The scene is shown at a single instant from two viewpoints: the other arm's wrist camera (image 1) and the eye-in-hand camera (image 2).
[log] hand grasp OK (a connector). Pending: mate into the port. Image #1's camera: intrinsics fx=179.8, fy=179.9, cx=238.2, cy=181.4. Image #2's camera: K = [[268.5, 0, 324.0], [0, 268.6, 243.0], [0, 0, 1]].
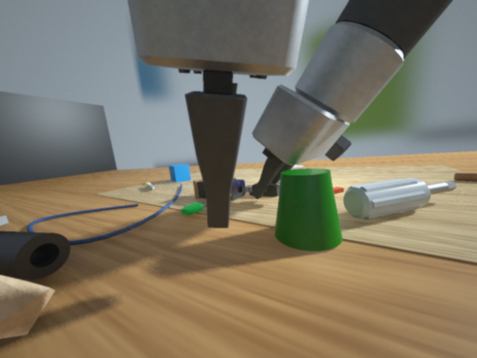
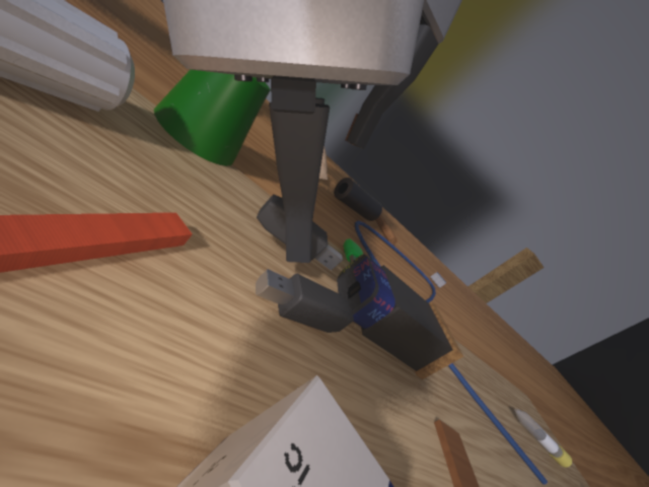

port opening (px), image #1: (240, 189)
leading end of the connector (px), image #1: (246, 188)
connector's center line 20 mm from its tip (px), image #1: (260, 189)
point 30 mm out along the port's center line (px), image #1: (259, 191)
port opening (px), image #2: (353, 289)
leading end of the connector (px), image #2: (336, 261)
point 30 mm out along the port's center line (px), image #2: (308, 255)
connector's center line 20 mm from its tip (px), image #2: (305, 237)
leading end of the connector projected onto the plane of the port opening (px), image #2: (357, 277)
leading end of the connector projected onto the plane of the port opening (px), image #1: (237, 187)
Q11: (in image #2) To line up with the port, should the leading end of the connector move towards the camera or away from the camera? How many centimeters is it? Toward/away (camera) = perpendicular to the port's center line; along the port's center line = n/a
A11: 0.4 cm towards
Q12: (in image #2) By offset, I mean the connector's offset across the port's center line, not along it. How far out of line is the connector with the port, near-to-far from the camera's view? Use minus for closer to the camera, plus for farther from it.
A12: +4 mm
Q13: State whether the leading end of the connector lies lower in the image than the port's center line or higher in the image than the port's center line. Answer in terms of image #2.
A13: higher
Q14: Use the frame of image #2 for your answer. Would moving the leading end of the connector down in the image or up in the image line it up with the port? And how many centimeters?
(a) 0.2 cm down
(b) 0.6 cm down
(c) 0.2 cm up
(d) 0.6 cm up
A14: b
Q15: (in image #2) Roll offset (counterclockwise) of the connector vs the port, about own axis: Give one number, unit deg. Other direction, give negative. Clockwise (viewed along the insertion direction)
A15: 0
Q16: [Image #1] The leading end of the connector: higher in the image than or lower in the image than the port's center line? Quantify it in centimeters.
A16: 0.2 cm higher
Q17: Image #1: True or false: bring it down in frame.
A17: True
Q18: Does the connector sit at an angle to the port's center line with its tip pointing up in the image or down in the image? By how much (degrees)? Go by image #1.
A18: 0°
